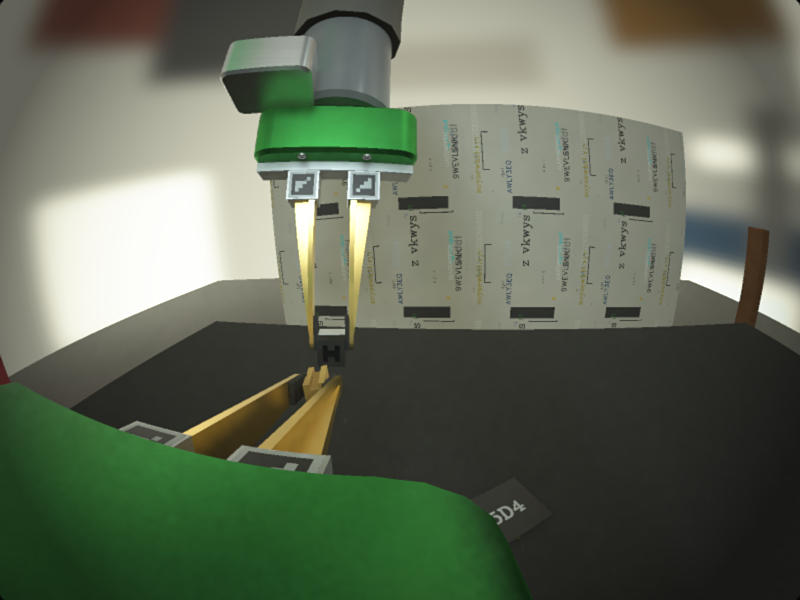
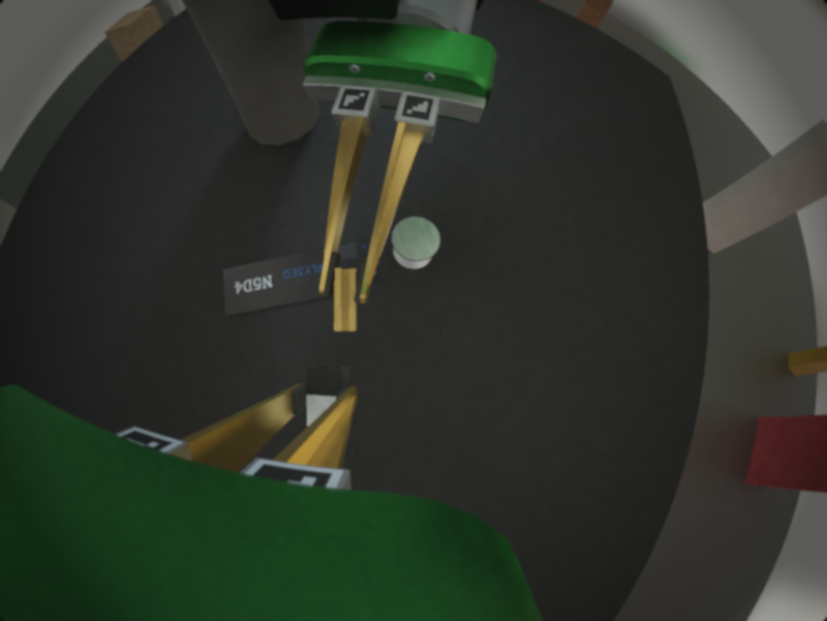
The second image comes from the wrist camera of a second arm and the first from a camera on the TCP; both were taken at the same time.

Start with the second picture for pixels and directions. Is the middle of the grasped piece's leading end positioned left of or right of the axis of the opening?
Right

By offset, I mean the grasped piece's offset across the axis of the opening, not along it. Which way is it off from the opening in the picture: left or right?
Right

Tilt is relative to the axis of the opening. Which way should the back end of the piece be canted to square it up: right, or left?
It should be canted right.

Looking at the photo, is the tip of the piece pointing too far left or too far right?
It's pointing too far right.

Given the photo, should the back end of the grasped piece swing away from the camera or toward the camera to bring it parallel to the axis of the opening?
Away

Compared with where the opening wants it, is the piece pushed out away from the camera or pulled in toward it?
Pushed out

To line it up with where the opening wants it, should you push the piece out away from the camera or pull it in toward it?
Pull in
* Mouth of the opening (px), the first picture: (331, 353)
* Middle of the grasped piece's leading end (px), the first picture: (319, 375)
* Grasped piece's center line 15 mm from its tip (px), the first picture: (317, 385)
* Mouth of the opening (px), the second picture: (329, 367)
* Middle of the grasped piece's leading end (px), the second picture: (345, 330)
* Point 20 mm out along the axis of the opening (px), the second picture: (330, 319)
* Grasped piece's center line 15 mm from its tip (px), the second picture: (345, 295)
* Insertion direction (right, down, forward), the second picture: [-0.02, 0.99, -0.10]
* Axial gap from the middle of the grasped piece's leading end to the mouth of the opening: 16 mm
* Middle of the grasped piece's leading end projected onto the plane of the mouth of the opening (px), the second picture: (344, 367)
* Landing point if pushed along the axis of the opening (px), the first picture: (321, 363)

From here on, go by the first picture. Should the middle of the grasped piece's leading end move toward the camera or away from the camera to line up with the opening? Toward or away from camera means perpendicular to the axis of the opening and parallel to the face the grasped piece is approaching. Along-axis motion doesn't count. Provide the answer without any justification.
Toward
